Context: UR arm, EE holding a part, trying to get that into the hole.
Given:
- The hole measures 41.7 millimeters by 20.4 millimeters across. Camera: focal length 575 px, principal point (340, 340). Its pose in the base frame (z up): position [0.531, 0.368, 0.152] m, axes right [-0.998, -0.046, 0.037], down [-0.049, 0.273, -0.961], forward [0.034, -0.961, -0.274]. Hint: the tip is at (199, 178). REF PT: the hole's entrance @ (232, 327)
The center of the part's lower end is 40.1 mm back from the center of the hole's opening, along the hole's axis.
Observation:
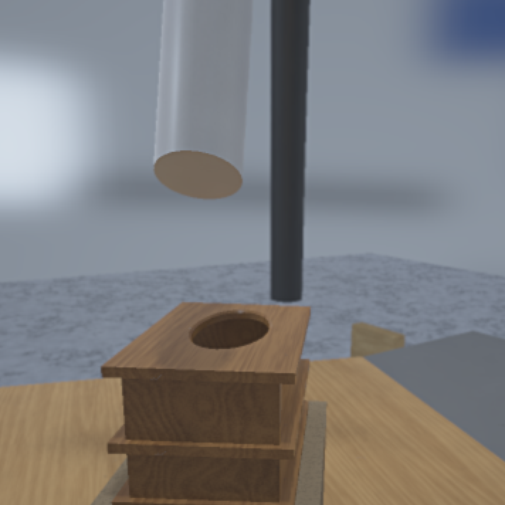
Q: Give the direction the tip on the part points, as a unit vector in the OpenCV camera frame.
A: [-0.06, 1.00, 0.01]

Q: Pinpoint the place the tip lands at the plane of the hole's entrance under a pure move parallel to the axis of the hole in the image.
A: (204, 361)

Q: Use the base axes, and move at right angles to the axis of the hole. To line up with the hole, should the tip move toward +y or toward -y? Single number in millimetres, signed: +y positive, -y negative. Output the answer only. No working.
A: -31

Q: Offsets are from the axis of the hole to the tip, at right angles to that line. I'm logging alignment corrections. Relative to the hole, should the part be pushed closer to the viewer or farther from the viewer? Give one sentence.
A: It should be pushed farther from the viewer.

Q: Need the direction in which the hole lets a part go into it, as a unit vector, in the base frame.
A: [0.00, 0.00, -1.00]

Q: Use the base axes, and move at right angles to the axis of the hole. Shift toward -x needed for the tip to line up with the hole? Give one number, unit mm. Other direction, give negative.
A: -1

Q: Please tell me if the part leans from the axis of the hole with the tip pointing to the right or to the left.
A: Left

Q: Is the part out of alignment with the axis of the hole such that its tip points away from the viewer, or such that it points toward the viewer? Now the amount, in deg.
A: Toward, 15°

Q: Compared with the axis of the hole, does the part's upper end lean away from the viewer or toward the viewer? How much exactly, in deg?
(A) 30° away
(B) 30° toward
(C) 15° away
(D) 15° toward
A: C

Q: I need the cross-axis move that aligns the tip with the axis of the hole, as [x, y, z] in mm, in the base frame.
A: [0.7, -30.9, 0.0]

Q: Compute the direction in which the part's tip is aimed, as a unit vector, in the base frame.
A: [0.02, 0.26, -0.96]

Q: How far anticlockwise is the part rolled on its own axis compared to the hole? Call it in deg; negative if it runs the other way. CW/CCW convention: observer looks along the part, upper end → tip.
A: +12
